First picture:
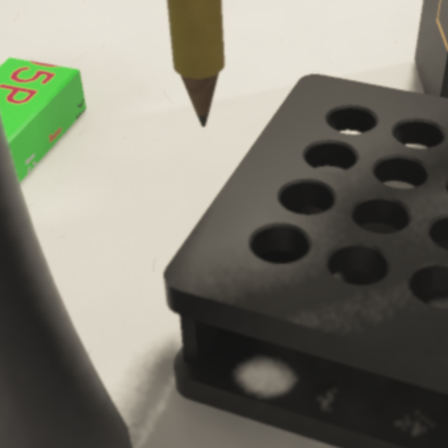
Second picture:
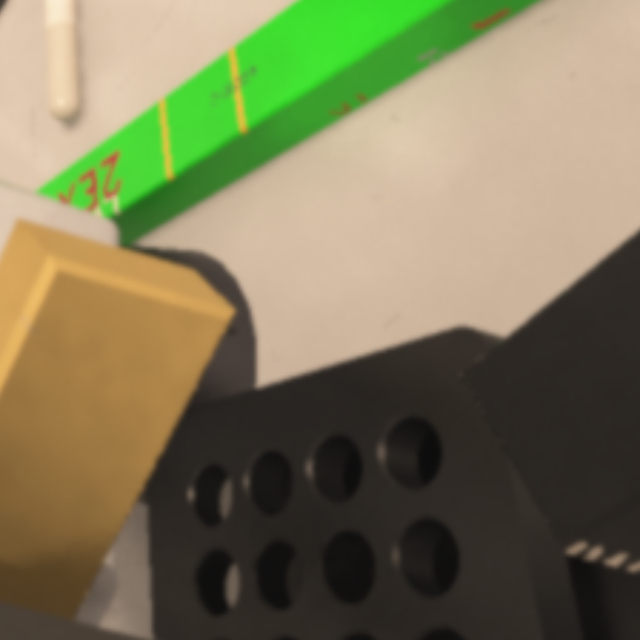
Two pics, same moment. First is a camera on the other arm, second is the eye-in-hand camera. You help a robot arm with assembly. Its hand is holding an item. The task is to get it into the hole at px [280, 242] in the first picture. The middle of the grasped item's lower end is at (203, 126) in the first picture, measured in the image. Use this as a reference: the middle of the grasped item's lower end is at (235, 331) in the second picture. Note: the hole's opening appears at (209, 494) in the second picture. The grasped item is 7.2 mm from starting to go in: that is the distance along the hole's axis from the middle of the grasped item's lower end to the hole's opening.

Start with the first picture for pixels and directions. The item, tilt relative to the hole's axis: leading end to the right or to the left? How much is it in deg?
Right, 1°
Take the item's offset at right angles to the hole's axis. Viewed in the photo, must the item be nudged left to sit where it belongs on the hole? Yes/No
No
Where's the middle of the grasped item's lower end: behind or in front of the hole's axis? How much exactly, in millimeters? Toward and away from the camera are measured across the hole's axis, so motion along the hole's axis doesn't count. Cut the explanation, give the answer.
Behind, 25.5 mm
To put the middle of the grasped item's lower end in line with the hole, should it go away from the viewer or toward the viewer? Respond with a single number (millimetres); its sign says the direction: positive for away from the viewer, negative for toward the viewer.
-25.5
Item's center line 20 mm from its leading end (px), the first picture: (196, 24)
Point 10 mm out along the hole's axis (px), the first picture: (281, 195)
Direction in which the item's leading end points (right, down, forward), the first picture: [0.03, 0.69, 0.72]
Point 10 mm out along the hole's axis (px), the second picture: (157, 480)
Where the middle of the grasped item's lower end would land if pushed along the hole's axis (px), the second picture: (273, 341)
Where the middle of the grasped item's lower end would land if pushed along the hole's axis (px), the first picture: (205, 158)
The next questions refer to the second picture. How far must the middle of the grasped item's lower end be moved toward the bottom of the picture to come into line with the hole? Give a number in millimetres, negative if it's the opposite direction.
27.4
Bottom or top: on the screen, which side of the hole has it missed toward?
top
